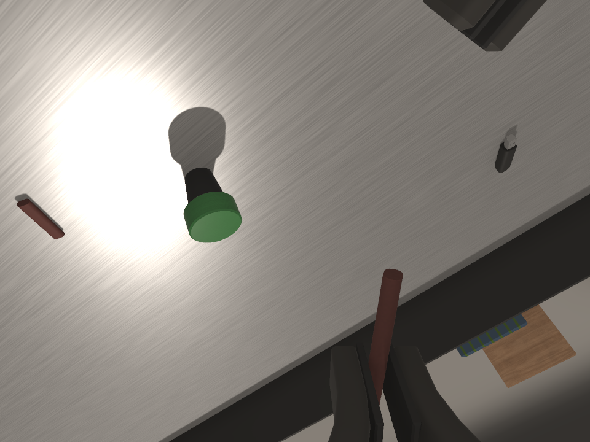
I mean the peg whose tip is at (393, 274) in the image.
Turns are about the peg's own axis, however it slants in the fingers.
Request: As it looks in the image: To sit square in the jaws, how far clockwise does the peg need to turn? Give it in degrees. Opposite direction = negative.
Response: -20
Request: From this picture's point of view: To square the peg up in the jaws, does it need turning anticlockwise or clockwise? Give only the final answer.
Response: anticlockwise
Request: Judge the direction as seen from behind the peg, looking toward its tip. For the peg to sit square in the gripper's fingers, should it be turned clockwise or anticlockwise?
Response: clockwise
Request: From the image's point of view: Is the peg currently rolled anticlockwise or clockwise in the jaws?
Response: clockwise
